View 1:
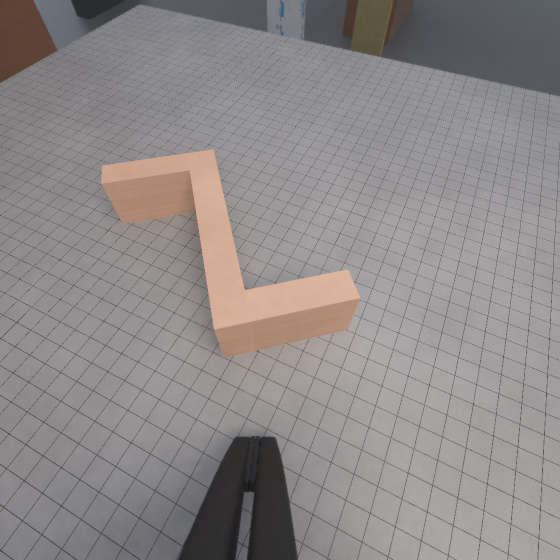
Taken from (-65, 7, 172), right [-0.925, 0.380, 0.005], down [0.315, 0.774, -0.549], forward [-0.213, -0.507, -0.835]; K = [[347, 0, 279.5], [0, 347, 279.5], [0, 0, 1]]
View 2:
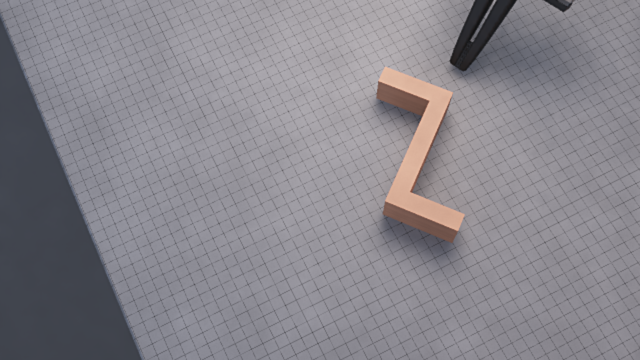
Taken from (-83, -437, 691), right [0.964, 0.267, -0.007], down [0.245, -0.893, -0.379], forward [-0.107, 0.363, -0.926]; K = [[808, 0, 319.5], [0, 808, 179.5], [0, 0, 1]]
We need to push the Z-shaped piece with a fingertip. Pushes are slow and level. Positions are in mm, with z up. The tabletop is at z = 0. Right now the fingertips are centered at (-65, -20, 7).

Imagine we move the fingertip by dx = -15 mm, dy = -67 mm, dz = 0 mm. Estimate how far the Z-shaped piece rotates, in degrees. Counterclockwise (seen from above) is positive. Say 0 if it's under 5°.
0
